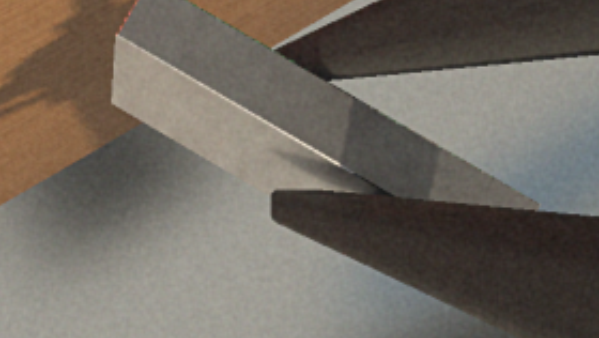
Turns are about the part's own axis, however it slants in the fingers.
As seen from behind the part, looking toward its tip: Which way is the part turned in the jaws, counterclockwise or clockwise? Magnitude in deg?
clockwise, 31 degrees

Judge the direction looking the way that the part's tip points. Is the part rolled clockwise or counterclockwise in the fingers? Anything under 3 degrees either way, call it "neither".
clockwise
